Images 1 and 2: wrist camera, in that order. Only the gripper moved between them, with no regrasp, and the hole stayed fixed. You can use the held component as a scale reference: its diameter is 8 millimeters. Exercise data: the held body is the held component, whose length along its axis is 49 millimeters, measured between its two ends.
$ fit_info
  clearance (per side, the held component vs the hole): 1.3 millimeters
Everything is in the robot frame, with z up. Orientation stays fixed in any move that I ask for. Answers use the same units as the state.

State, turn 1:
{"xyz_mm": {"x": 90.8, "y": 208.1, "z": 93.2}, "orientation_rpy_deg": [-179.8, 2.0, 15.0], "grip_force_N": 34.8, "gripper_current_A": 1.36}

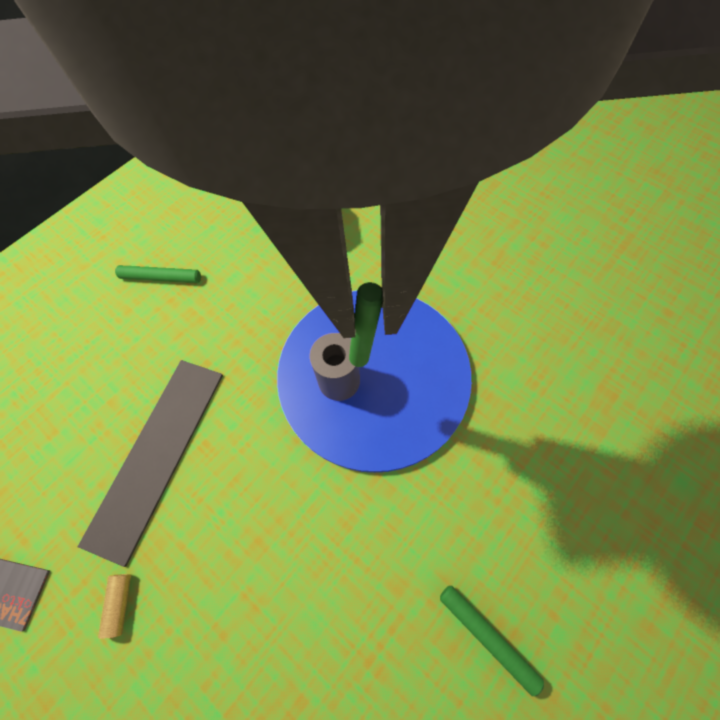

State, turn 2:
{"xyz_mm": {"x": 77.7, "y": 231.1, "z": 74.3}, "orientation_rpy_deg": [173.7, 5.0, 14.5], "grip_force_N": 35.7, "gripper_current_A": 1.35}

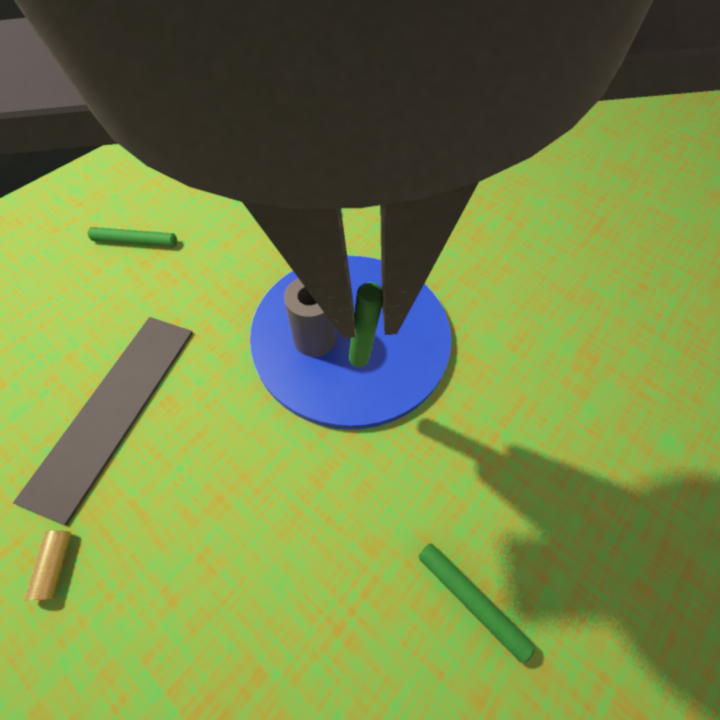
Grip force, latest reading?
35.7 N

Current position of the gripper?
{"x": 77.7, "y": 231.1, "z": 74.3}

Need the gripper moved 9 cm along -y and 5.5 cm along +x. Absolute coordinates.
{"x": 132.7, "y": 141.1, "z": 74.3}
